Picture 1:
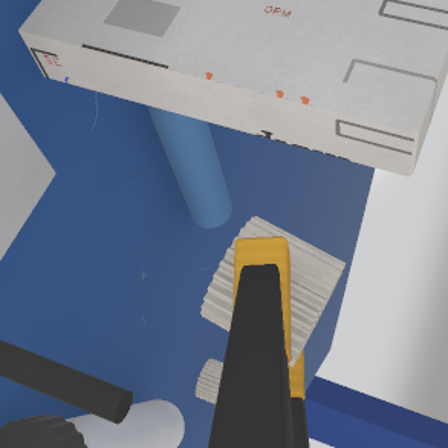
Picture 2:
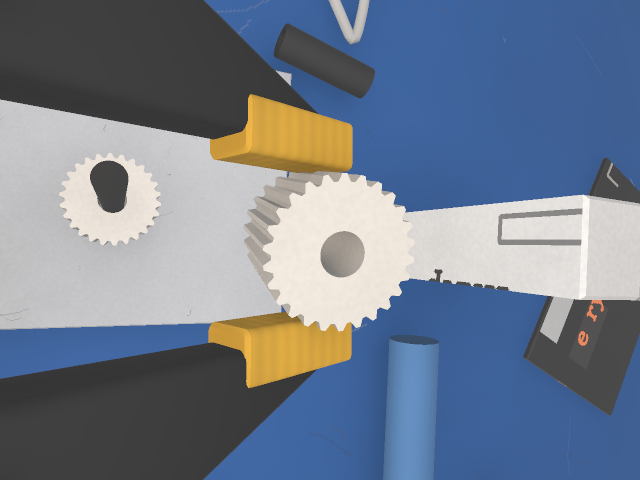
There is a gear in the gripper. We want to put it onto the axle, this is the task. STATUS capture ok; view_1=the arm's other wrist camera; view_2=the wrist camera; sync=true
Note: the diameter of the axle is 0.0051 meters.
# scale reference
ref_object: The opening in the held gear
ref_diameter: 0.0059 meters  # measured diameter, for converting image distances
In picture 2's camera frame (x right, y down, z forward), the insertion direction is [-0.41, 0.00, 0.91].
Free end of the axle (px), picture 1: [124, 407]
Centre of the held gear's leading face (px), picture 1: [230, 265]
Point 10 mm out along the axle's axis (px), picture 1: [182, 431]
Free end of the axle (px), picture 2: [109, 178]
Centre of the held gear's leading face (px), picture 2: [305, 232]
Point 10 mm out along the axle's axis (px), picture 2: [108, 167]
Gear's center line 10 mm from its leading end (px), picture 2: [323, 243]
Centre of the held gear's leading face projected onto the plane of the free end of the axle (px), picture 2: [296, 232]
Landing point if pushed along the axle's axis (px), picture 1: [210, 259]
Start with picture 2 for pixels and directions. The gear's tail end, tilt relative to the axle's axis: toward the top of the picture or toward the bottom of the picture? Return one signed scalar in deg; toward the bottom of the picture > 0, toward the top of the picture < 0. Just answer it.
10
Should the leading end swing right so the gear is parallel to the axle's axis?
No
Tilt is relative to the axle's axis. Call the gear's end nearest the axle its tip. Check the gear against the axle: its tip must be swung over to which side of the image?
Left
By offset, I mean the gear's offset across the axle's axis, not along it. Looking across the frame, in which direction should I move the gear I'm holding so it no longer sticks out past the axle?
To the left.
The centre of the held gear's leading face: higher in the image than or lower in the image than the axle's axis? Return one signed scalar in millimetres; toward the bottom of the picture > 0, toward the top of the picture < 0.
7.7
